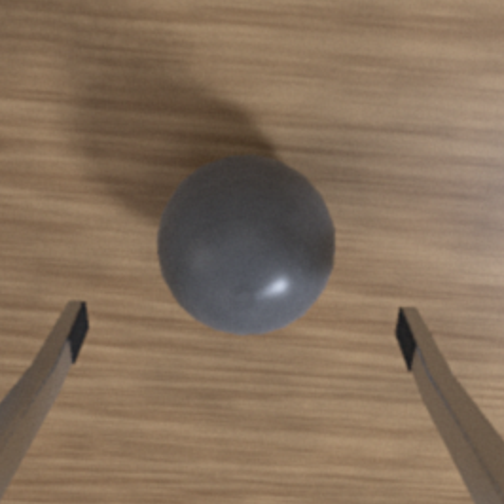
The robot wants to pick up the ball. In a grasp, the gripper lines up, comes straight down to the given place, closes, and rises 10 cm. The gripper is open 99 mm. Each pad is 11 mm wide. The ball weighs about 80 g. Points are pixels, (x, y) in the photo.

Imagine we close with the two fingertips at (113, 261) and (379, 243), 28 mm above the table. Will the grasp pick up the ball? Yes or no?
Yes
